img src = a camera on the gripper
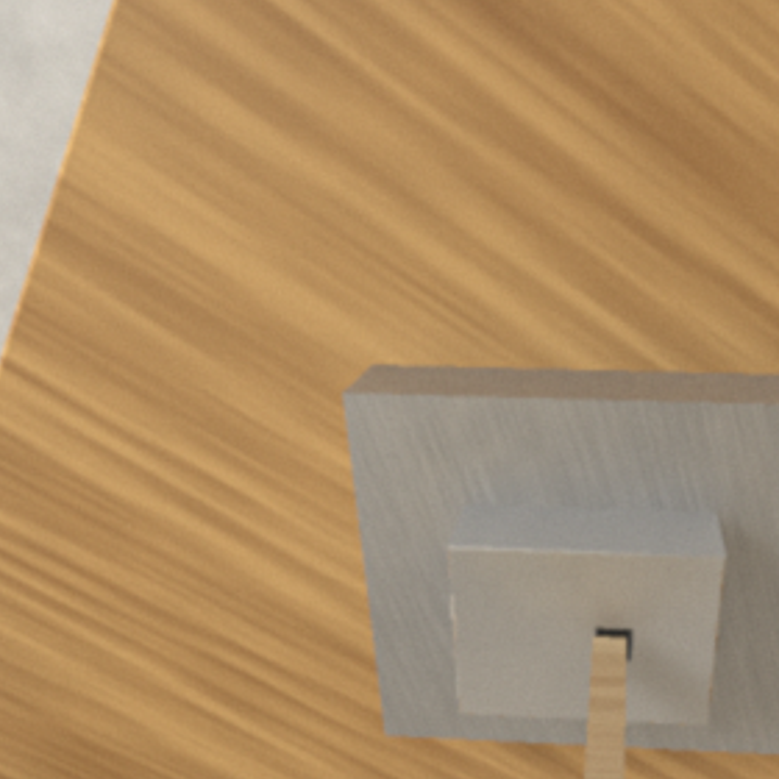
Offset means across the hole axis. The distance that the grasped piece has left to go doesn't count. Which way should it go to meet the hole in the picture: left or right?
Right
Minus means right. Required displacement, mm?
-1.0 mm
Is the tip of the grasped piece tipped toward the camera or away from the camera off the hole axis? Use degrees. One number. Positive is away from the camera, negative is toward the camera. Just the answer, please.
-10
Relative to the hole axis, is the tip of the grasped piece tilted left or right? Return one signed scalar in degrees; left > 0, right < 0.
0
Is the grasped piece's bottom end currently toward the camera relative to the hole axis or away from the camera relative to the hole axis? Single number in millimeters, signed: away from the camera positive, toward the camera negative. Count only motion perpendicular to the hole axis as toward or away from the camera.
0.0
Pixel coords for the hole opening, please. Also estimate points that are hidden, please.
(613, 644)
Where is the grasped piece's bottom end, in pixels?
(609, 648)
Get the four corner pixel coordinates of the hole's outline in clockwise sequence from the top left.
(595, 627), (633, 629), (631, 660), (594, 658)
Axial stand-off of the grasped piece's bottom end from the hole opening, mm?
1.7 mm
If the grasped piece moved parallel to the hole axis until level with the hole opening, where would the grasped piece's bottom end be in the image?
(609, 644)
